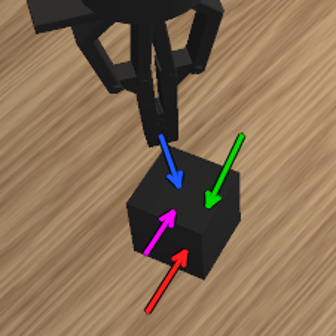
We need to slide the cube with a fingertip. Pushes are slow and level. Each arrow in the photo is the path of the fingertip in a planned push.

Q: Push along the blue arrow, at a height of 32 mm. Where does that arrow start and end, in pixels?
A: From (161, 136) to (178, 185)

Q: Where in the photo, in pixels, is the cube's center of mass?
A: (185, 212)

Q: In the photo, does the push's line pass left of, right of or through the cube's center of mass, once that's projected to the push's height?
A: Through it

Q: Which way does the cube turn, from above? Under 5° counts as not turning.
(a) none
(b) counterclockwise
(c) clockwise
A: a
